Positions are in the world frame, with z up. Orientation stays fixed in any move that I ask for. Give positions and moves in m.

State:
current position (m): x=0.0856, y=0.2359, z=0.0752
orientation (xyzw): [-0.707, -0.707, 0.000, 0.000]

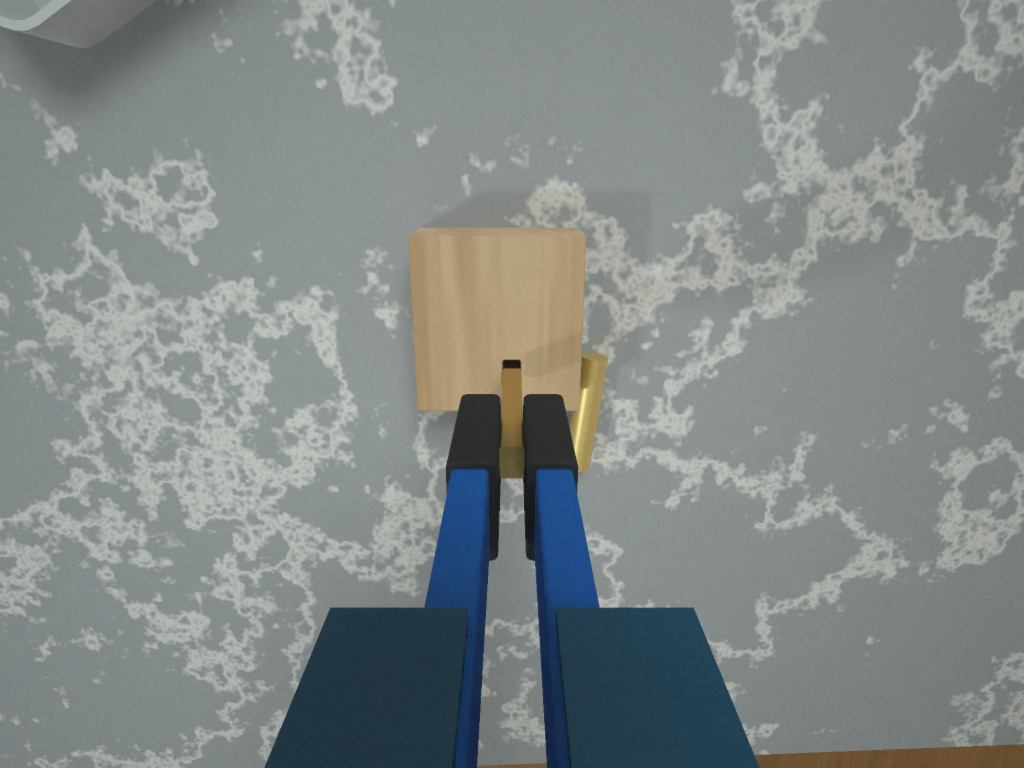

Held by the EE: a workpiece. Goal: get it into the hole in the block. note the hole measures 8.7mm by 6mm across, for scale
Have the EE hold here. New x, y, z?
x=0.0856, y=0.2359, z=0.0752
